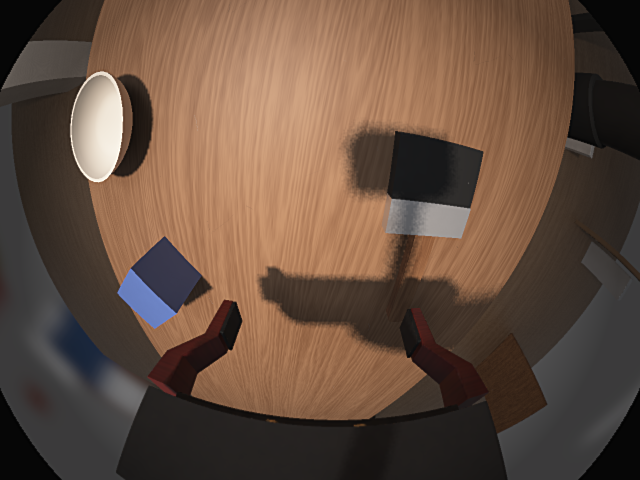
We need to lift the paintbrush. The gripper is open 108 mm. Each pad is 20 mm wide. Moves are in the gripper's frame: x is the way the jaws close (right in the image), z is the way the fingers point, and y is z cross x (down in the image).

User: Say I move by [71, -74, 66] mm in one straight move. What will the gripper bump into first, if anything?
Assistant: The paintbrush
